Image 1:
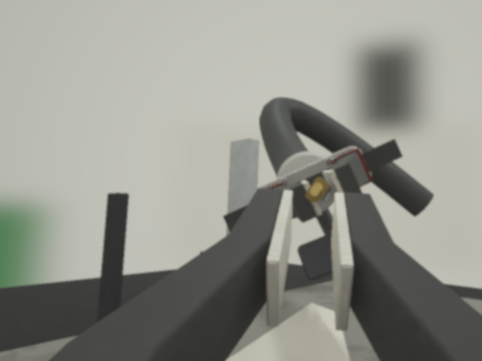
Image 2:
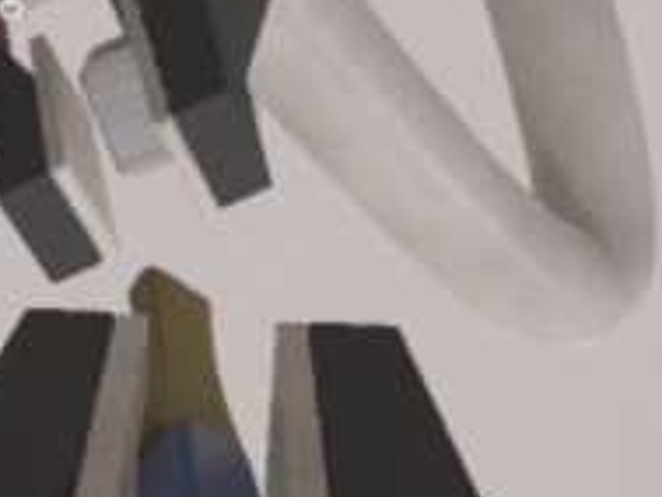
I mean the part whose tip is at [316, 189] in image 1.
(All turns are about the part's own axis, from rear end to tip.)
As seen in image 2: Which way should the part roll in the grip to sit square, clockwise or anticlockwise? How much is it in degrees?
anticlockwise, 30.8°
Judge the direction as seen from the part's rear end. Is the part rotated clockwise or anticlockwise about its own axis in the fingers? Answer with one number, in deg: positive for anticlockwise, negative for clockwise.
-30.8
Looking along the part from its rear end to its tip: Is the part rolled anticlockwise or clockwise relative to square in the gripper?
clockwise
